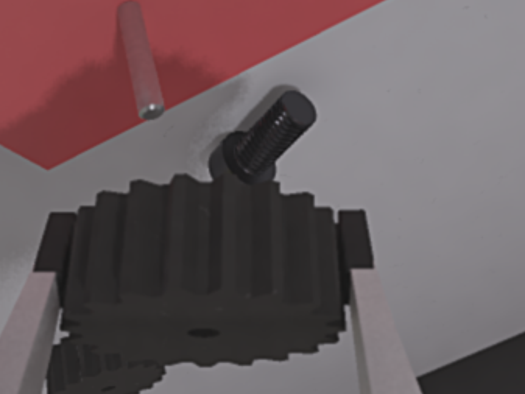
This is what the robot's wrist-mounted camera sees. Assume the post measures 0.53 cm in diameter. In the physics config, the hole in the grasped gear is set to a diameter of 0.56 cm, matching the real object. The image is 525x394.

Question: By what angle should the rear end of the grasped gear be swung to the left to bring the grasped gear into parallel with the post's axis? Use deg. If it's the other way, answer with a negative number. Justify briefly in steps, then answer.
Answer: Leading end at (206, 228)
10 mm back along its center line: (205, 286)
If it were straight, that would be at (220, 283)
The difference has a component of 15.4 px to the left
At about 5.83 px/mm, that's 15.4 / 5.83 = 2.6 mm
Its rear end leans asin(2.6 / 10) = 15° that way, so its leading end points to the right
So: -15

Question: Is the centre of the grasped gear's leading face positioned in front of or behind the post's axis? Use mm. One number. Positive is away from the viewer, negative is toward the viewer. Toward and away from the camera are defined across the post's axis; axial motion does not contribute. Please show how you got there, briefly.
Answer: Leading end at (206, 228), post at (152, 114)
Gap along the axis ≈ 24.5 mm
Pushed straight on, it lands at (178, 113)
Its miss has a component of 6.2 px away from the viewer
Scale that way ≈ 2.6 px/mm
Offset = 6.2 / 2.6 = 2.4 mm
So: 2.4

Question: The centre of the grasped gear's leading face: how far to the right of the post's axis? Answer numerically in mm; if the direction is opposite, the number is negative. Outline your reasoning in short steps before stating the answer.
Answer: Leading end at (206, 228), post at (152, 114)
Gap along the axis ≈ 24.5 mm
Pushed straight on, it lands at (178, 113)
Its miss has a component of 25.7 px to the right
Scale that way ≈ 5.05 px/mm
Offset = 25.7 / 5.05 = 5.1 mm
So: 5.1

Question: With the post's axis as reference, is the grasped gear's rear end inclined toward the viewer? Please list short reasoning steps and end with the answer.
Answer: If it were straight, the grasped gear would be seen about 67° from end-on
It's seen about 69° from end-on
Its rear end leans 69 - 67 = 2° away from the viewer, so its leading end points toward the viewer
So: no
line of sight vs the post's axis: 59°
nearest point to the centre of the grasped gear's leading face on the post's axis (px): (178, 231)
